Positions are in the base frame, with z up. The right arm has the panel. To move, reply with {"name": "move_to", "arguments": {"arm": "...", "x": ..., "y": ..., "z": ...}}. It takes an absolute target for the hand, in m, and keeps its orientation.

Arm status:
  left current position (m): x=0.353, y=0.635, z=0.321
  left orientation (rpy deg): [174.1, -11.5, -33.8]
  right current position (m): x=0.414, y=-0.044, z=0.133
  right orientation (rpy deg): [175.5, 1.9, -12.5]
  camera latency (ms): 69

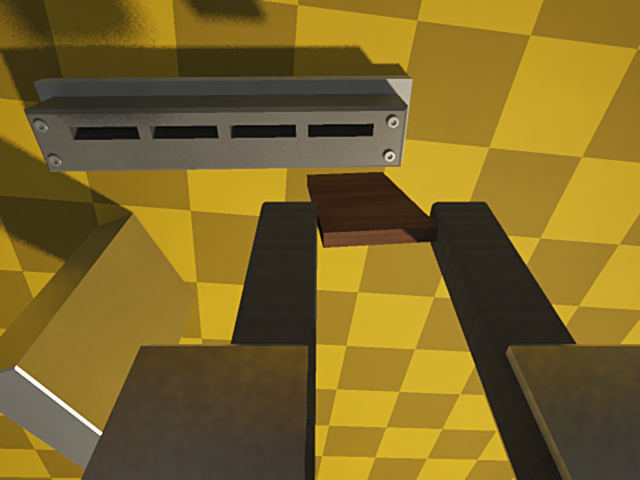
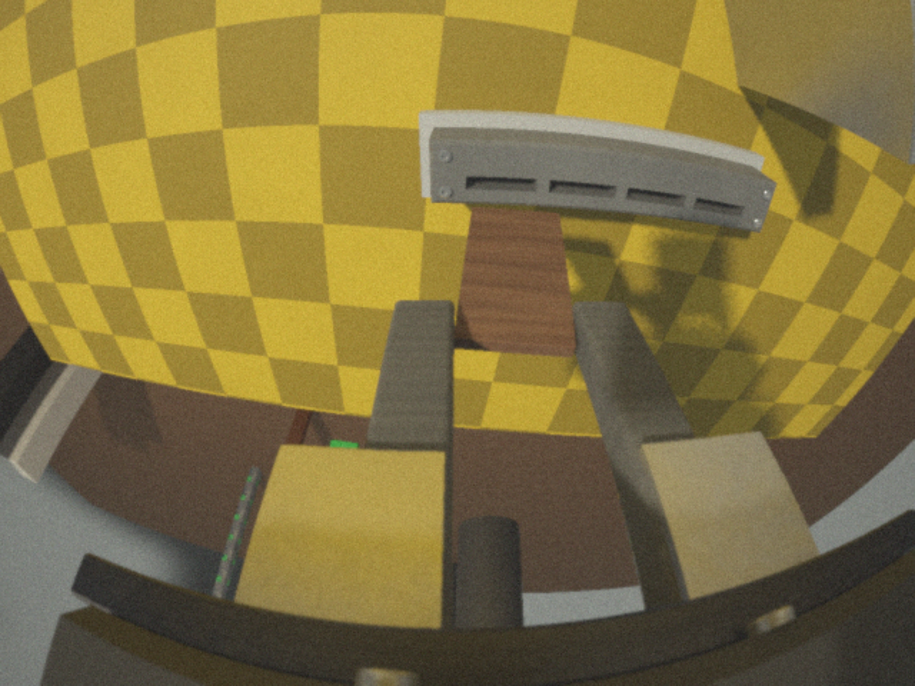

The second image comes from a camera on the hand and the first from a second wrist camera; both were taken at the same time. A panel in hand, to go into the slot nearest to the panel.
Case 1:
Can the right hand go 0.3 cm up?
{"name": "move_to", "arguments": {"arm": "right", "x": 0.414, "y": -0.044, "z": 0.136}}
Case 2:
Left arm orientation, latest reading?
[174.1, -11.5, -33.8]
